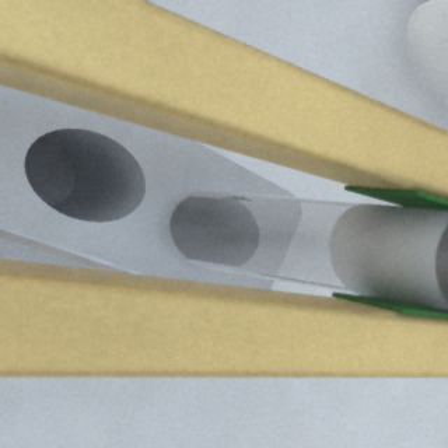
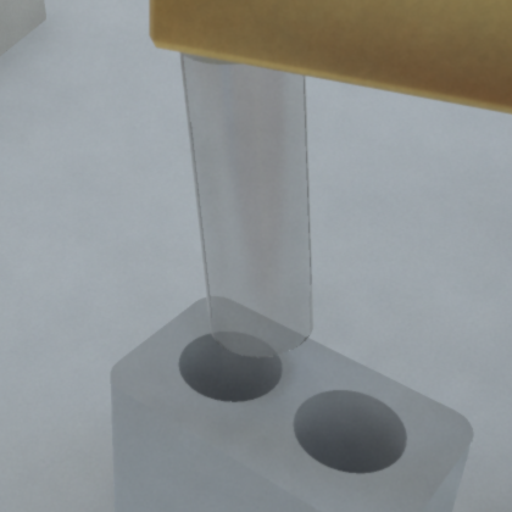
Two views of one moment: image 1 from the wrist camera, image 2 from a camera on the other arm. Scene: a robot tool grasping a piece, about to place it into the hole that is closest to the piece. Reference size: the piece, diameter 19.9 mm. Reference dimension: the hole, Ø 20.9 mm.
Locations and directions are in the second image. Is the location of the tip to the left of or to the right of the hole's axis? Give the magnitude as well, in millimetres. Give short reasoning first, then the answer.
Tip at (261, 326), hole at (230, 365)
Gap along the axis ≈ 12.0 mm
Pushed straight in, it lands at (257, 373)
Its miss has a component of 27.8 px to the right
Scale that way ≈ 5.01 px/mm
Offset = 27.8 / 5.01 = 5.5 mm
So: 5.5 mm right

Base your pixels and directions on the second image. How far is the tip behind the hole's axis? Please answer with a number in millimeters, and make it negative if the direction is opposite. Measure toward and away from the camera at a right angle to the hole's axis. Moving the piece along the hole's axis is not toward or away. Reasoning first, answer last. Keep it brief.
The second image: tip at (261, 326), hole at (230, 365)
The first image: tip at (212, 230), hole at (217, 231)
Let g be the gap along the axis, d the offset away from the second image's camera, and s the offset to the right in the second image
s ≈ 5.5 mm
In the second image it looks 7.7 mm out along the axis: 0.74 g + 0.67 d - 0.01 s = 7.7
In the first image it looks -0.2 mm across the axis (down is positive): 0.96 d + 0.28 s = -0.2
Solving: g = 12.1 mm, d = -1.8 mm
So: -1.8

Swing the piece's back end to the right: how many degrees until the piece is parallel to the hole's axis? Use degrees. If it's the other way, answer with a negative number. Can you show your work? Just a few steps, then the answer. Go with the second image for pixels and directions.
Tip at (261, 326)
50 mm back along its center line: (244, 85)
If it were straight, that would be at (283, 87)
The difference has a component of 39.3 px to the left
At about 6.19 px/mm, that's 39.3 / 6.19 = 6.3 mm
Its back end leans asin(6.3 / 50) = 7° that way, so its tip points to the right
So: 7

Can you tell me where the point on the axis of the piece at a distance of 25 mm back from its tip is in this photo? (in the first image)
(275, 238)

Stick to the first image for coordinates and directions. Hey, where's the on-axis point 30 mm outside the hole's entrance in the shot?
(272, 241)

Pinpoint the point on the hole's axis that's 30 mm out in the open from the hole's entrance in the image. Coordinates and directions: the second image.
(238, 241)

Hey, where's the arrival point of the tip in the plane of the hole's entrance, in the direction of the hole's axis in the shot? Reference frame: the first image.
(191, 226)

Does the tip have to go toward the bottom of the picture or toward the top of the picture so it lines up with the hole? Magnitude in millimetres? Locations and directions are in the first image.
0.2 mm down

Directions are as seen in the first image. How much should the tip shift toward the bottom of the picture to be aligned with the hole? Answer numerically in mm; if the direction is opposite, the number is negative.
0.2
